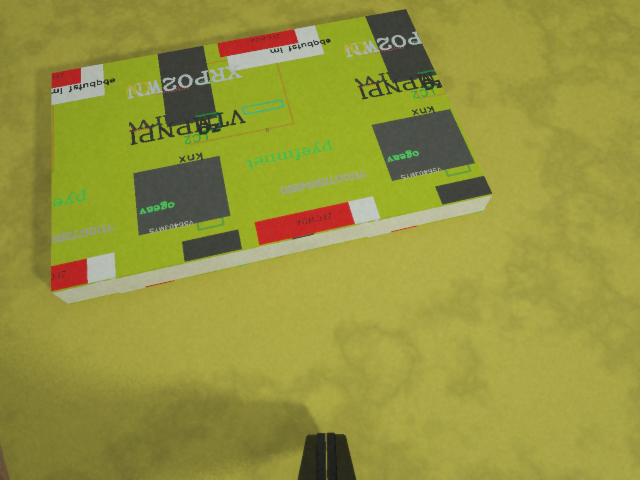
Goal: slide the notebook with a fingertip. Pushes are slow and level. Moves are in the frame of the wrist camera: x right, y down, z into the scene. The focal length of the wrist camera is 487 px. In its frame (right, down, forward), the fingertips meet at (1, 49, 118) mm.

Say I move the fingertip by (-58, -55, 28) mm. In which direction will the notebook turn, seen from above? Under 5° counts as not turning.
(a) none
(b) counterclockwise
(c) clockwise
c

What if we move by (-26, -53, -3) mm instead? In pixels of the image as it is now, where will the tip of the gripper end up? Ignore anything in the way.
(216, 226)
